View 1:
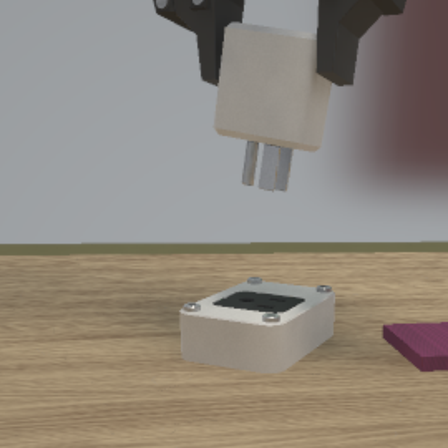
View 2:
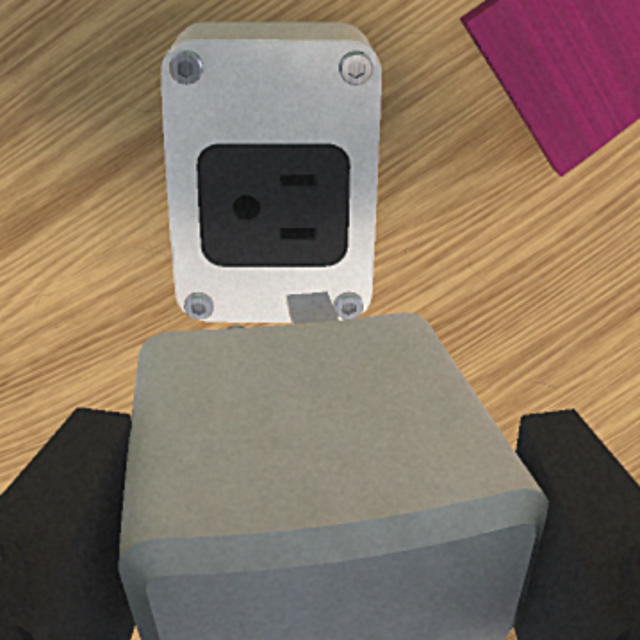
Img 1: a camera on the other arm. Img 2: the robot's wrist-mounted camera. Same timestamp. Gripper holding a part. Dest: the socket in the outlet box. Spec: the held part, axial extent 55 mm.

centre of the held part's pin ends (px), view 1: (260, 187)
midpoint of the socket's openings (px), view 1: (259, 301)
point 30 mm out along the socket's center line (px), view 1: (260, 227)
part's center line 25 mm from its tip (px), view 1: (270, 120)
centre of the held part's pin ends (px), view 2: (274, 333)
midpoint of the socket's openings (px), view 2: (273, 208)
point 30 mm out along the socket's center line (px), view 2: (273, 282)
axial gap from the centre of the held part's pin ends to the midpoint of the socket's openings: 45.4 mm
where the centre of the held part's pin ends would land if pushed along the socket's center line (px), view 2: (274, 207)
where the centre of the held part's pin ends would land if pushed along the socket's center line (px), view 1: (260, 301)

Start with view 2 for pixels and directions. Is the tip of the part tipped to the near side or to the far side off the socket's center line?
far side

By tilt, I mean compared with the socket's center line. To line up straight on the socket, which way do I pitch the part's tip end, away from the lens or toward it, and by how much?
Toward the lens, 5°

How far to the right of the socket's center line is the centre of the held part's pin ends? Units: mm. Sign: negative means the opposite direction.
0.1

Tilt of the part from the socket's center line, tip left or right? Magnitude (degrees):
left, 6°

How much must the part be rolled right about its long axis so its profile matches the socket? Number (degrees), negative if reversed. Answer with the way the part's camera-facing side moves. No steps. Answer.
1

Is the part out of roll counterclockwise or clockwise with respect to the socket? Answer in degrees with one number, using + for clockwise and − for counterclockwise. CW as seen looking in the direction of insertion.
-1

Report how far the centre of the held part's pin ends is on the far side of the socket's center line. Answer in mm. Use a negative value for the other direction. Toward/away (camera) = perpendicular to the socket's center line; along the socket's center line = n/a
-0.1

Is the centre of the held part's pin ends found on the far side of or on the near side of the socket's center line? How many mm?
near side, 0.1 mm

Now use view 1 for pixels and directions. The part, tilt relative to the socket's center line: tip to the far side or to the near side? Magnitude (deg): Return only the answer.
near side, 2°

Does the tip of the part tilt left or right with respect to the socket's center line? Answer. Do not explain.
left

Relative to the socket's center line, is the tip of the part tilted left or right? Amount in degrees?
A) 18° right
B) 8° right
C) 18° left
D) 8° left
D
